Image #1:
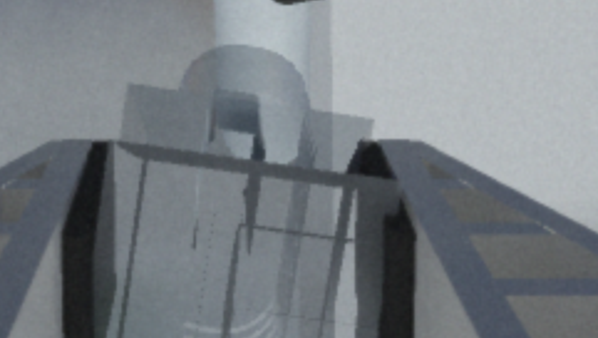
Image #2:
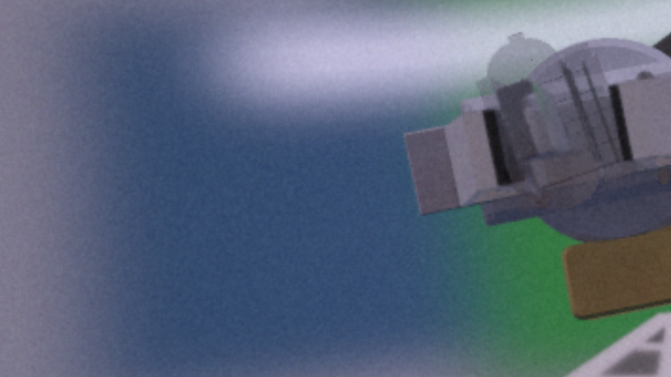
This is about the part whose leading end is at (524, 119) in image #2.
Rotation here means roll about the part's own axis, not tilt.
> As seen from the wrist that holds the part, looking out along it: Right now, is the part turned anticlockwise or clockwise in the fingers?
clockwise
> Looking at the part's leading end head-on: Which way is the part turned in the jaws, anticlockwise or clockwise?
anticlockwise
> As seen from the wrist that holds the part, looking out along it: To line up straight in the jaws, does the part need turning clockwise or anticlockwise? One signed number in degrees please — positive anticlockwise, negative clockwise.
+8
